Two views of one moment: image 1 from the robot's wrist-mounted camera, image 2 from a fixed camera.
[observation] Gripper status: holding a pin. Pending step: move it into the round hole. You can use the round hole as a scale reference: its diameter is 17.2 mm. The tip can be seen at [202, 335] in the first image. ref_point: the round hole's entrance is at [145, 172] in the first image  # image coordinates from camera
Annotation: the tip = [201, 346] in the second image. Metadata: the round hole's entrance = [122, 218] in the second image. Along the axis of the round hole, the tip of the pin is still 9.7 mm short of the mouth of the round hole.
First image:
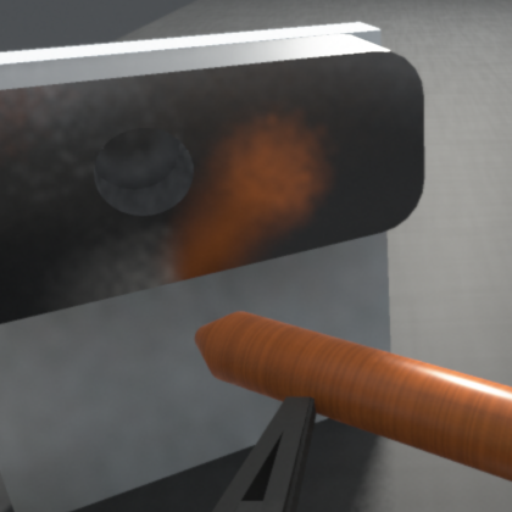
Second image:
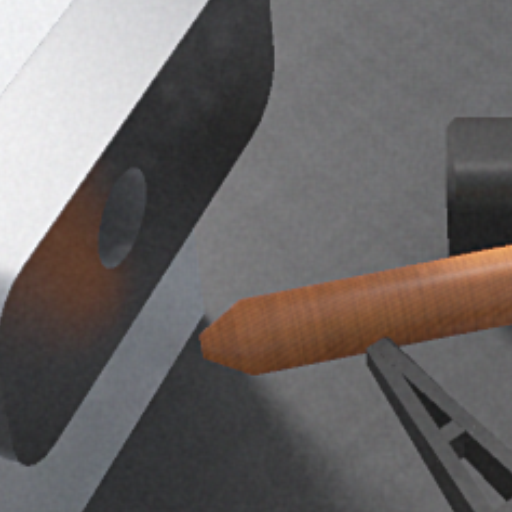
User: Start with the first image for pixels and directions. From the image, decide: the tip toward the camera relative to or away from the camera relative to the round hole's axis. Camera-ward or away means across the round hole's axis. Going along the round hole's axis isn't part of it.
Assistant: Away

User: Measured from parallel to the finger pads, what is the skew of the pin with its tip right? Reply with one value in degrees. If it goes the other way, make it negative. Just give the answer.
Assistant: -62.4

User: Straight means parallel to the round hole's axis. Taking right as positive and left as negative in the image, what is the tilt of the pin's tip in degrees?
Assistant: -33.7°

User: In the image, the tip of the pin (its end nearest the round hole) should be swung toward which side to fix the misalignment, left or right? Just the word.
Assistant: right

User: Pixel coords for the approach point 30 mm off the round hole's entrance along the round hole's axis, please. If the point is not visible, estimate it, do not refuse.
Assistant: [173, 236]

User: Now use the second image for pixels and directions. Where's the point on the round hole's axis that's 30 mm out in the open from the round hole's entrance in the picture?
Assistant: [286, 265]

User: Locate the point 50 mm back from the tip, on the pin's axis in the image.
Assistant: [481, 290]

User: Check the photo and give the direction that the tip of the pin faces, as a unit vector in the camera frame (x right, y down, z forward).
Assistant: [-0.98, 0.19, -0.05]

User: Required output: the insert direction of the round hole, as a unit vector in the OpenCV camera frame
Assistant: [-0.90, -0.21, 0.37]

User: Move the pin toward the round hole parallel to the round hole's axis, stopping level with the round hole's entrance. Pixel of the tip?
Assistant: [151, 331]

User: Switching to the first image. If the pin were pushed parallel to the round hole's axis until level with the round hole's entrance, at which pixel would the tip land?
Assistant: [192, 311]

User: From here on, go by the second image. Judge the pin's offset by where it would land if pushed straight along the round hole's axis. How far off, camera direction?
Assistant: 27.3 mm too far from the camera.

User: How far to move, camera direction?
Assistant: 27.3 mm toward the camera.

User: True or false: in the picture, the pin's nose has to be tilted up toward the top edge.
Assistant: True
